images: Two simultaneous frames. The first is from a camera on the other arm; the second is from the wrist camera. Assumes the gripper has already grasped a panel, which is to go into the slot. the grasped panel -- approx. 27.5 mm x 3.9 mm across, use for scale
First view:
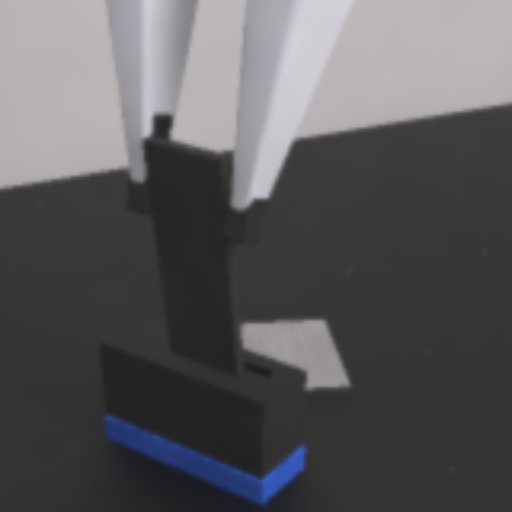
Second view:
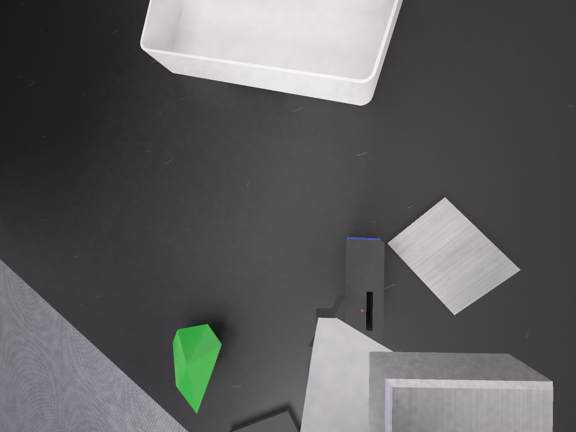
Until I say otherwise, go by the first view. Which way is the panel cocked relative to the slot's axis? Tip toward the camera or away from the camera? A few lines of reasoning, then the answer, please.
If it were straight, the panel would be seen about 60° from end-on
It's seen about 54° from end-on
Its back end leans 60 - 54 = 6° toward the camera, so its tip points away from the camera
Answer: away
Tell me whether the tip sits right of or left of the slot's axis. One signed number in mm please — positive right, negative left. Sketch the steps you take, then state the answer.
Tip at [207, 362], slot at [237, 362]
Gap along the axis ≈ 9.0 mm
Pushed straight in, it lands at [207, 385]
Its miss has a component of 29.7 px left
Scale that way ≈ 2.94 px/mm
Offset = 29.7 / 2.94 = 10.1 mm
Answer: -10.1
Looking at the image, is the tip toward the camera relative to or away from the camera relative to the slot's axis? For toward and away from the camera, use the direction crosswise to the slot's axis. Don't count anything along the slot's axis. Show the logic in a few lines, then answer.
The first view: tip at [207, 362], slot at [237, 362]
The second view: tip at [342, 314], slot at [369, 311]
Let g be the gap along the axis, d the offset away from the first view's camera, and s the offset to the right in the first view
s ≈ -10.1 mm
In the first view it looks 0.1 mm out along the axis: 0.87 g + 0.5 d + 0.01 s = 0.1
In the second view it looks -18.3 mm across the axis (right is positive): 0.88 d + 0.47 s = -18.3
Solving: g = 9.1 mm, d = -15.4 mm
Answer: toward
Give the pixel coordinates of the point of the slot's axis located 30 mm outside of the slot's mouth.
[237, 281]
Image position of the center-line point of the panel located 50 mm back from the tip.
[192, 221]
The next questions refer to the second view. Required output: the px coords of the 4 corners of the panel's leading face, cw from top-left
[339, 294], [345, 295], [345, 334], [339, 333]
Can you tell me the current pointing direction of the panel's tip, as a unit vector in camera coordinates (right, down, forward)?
[0.39, 0.00, 0.92]
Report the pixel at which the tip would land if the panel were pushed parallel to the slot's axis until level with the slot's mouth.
[343, 309]
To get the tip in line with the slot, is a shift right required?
yes
